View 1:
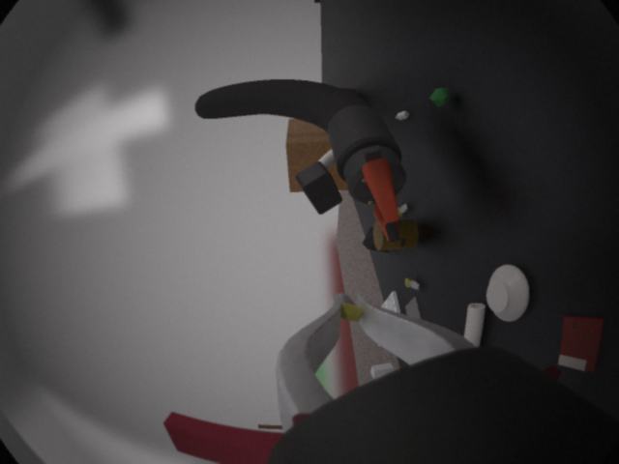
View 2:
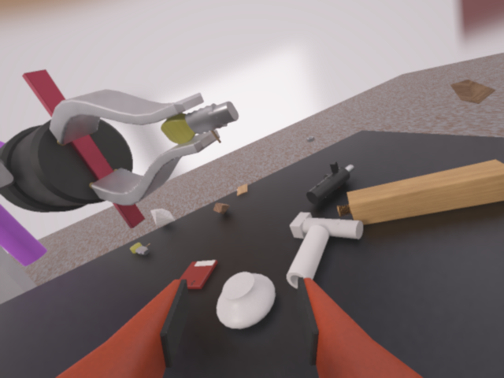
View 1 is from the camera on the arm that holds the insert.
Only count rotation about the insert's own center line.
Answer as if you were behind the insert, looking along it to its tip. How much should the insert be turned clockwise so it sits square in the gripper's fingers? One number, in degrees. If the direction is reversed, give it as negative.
-16
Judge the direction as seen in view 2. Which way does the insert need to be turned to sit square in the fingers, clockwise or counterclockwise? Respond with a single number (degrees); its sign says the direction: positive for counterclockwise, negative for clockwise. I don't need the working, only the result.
-16
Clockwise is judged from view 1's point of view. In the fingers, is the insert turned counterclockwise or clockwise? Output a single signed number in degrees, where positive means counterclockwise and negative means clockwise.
-16
